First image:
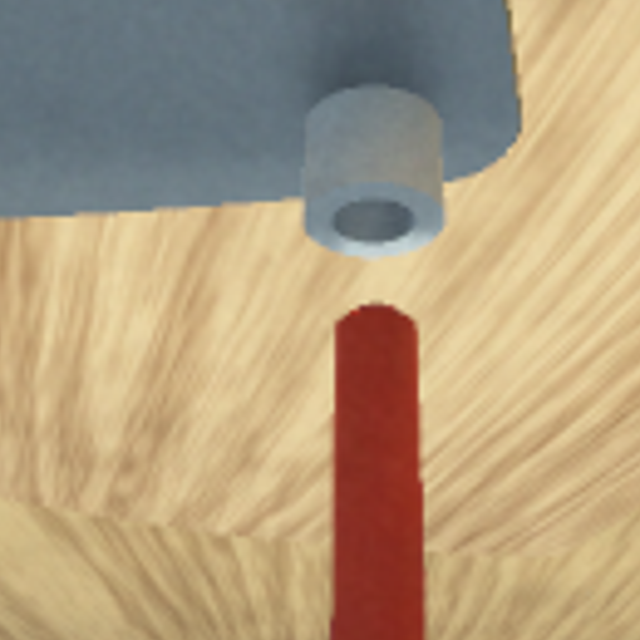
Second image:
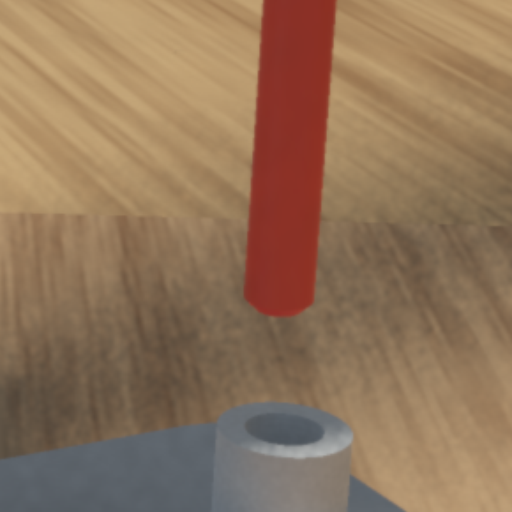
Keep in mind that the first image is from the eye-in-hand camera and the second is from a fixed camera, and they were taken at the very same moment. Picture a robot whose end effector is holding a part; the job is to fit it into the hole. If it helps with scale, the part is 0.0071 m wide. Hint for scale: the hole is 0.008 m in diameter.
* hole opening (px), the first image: [373, 221]
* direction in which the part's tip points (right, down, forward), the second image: [0.01, 0.95, 0.30]
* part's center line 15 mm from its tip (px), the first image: [377, 476]
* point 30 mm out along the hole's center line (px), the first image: [376, 523]
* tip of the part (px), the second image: [277, 308]

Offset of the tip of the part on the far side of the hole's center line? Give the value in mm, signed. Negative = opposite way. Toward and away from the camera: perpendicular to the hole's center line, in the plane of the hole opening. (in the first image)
-3.5

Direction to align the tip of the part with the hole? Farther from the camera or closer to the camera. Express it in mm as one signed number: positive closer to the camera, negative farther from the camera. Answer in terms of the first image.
-3.5
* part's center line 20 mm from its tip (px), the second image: [290, 123]
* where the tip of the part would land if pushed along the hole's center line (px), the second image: [270, 415]
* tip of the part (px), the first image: [375, 315]

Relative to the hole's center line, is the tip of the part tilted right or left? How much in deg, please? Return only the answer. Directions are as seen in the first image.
0°
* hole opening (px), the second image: [284, 429]
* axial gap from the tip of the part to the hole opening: 12.0 mm
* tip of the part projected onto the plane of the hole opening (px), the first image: [374, 202]

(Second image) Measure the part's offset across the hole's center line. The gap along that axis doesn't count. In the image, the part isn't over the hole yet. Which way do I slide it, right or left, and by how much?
Right, 1.5 mm

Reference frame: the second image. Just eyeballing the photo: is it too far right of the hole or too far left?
It's too far left.

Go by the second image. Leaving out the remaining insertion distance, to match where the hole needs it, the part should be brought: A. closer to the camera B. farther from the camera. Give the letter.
A

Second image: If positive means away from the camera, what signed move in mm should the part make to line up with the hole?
-3.1 mm
